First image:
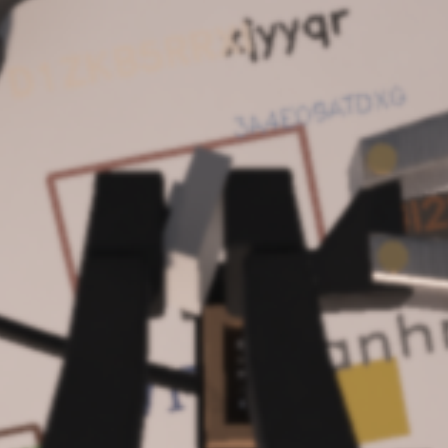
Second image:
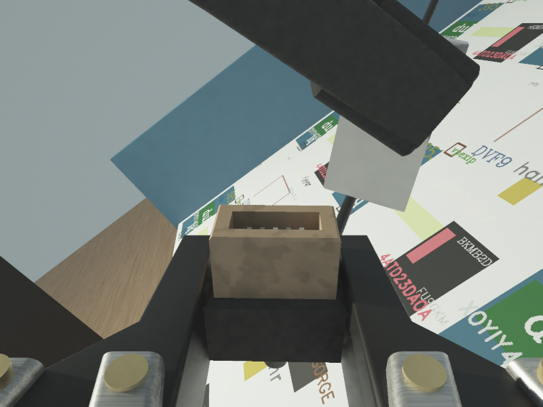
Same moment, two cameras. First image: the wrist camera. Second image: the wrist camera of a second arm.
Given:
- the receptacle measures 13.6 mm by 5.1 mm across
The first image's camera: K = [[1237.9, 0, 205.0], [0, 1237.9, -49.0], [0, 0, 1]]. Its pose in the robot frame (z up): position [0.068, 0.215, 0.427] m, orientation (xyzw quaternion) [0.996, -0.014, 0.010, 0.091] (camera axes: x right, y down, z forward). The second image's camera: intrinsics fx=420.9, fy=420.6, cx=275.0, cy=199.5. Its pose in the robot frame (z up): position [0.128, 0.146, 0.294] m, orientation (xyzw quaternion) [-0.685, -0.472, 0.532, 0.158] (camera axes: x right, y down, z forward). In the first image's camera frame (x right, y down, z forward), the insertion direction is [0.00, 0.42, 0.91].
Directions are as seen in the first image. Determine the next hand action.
Swing the gripped connector's tail end 9° down in the image, pivoting on its leading end. Twist it 20° counterclockwise, as seen from its tail end. Move the gripped connector 6 mm right and 14 mm down in the image. Then slide it straight in.
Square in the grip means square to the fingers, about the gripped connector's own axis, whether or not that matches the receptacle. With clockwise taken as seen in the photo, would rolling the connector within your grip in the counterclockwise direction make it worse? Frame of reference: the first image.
No
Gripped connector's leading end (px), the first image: [199, 268]
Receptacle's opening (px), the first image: [241, 372]
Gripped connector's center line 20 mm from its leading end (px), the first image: [197, 215]
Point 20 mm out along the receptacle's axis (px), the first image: [246, 354]
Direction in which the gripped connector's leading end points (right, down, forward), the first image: [0.01, 0.56, 0.83]
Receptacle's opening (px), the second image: [275, 220]
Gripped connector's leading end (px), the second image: [364, 195]
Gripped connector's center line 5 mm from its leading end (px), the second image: [373, 167]
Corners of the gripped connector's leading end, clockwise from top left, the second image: [329, 178], [406, 201], [404, 213], [322, 188]
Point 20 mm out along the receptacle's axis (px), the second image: [275, 87]
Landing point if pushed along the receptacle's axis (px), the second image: [364, 203]
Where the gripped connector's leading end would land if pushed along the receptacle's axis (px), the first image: [199, 269]
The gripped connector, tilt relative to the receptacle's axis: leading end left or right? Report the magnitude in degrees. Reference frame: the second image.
Left, 9°
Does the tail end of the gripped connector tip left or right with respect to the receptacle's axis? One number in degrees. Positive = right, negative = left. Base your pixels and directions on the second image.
9
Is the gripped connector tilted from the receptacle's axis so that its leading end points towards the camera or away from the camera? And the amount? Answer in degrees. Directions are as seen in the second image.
Towards, 2°
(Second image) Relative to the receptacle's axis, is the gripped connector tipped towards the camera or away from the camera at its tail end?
Away
